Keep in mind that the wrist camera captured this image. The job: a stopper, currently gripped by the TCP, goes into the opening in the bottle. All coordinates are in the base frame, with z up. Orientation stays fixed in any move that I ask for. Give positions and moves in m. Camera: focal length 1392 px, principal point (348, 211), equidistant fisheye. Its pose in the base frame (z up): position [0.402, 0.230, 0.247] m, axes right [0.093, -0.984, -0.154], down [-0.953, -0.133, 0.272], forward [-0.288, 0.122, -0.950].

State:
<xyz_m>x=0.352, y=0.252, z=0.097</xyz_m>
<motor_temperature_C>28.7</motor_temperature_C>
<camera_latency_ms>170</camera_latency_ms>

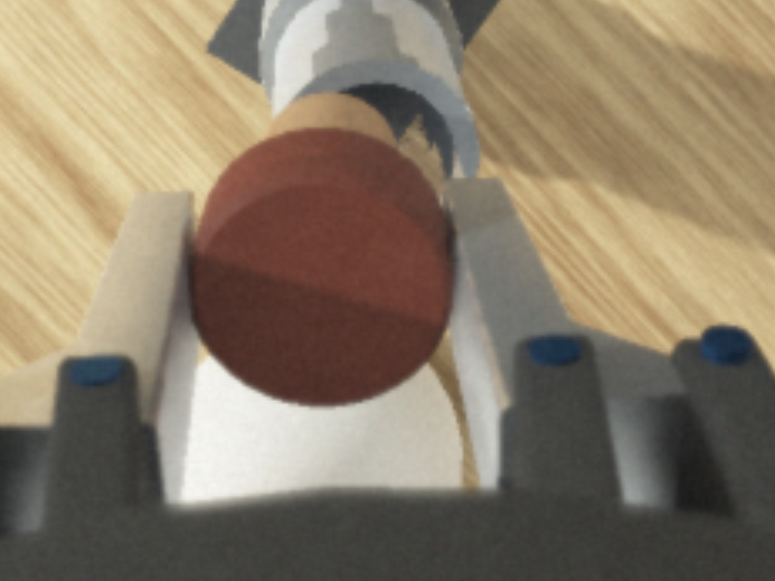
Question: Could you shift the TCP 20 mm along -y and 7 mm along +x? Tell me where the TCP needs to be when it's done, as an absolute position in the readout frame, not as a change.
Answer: x=0.359, y=0.232, z=0.097
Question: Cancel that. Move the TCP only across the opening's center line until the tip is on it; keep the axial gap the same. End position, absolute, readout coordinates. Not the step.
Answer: x=0.351, y=0.246, z=0.096
